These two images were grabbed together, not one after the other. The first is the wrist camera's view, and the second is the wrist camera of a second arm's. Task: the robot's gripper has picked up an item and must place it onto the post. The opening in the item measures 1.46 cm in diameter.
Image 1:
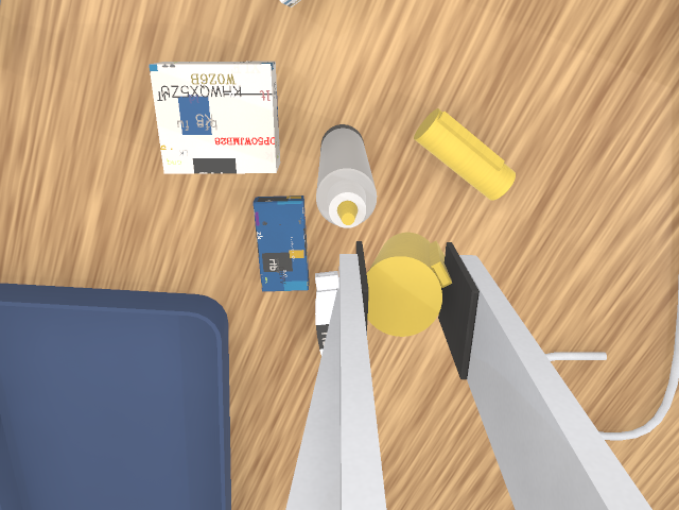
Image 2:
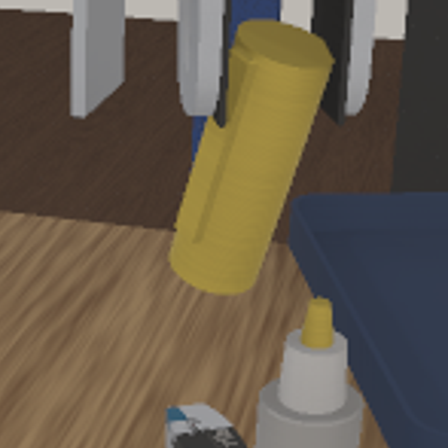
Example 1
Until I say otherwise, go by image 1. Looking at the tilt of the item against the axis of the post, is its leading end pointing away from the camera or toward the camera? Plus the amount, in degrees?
Away, 17 degrees
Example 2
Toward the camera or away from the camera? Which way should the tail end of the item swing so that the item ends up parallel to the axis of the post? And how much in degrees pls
Away, 17 degrees
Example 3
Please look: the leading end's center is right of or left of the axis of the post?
Right
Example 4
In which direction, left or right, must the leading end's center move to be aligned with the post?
Left
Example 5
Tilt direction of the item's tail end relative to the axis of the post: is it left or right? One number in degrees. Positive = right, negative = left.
-6
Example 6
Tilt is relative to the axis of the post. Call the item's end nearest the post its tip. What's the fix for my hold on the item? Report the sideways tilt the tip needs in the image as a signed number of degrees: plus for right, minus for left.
-6°
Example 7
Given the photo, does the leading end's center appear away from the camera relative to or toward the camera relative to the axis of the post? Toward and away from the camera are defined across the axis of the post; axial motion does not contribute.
Away
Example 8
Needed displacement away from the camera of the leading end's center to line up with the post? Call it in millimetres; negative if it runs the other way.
-17.1
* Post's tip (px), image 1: (348, 219)
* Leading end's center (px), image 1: (407, 260)
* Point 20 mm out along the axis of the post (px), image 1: (350, 243)
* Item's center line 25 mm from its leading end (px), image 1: (404, 275)
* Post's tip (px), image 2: (320, 302)
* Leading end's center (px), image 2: (212, 266)
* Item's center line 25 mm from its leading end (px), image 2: (246, 164)
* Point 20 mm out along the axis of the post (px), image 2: (328, 207)
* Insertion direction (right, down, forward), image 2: [-0.03, 0.94, 0.34]
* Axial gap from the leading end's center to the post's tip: 2.9 mm
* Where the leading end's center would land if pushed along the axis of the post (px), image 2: (212, 279)
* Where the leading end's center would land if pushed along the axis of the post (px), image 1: (406, 257)
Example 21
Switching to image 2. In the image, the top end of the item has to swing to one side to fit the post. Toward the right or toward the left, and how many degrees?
Toward the left, 13°
